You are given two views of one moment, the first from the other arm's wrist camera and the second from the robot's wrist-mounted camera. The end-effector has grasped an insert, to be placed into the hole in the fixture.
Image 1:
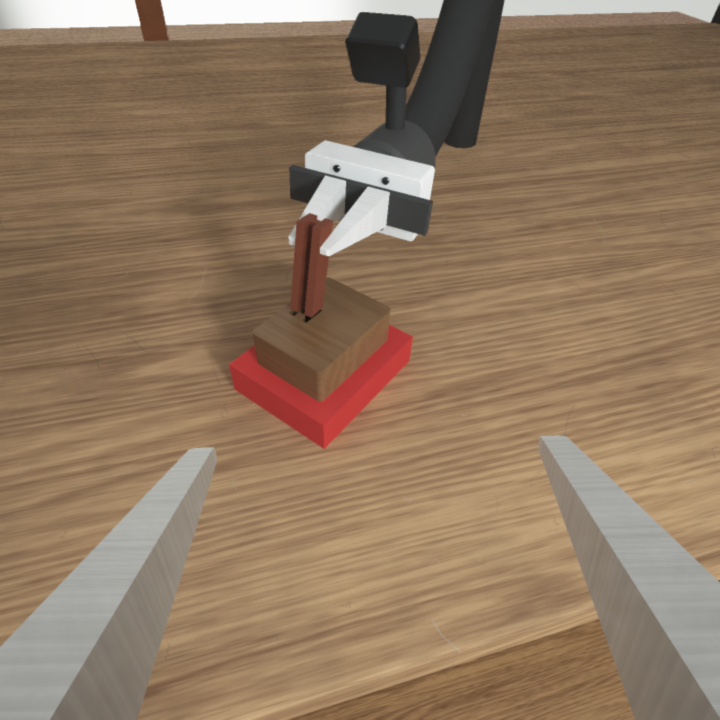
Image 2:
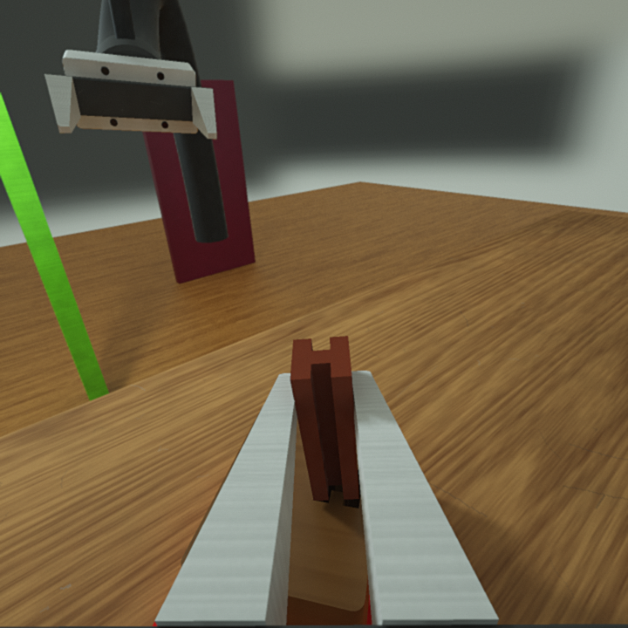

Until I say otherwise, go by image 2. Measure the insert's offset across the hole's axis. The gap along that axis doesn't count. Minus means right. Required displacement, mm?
-1.4 mm

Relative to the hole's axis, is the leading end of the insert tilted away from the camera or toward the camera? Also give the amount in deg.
10° away

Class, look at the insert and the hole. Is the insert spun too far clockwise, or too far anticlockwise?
anticlockwise

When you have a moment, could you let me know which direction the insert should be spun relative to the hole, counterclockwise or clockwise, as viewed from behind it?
Clockwise

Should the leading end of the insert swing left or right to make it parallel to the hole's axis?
Left

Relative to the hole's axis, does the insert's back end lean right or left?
Left

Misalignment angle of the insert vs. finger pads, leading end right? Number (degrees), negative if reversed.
2
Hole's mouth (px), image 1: [305, 311]
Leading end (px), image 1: [306, 308]
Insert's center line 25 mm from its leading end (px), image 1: [310, 272]
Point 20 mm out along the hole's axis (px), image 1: [303, 285]
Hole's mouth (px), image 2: [339, 484]
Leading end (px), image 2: [335, 478]
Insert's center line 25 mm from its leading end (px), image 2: [330, 433]
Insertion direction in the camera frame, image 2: [0.05, 0.89, 0.45]
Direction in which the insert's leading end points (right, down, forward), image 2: [0.10, 0.80, 0.59]
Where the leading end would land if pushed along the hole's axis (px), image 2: [335, 484]
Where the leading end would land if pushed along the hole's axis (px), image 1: [307, 312]
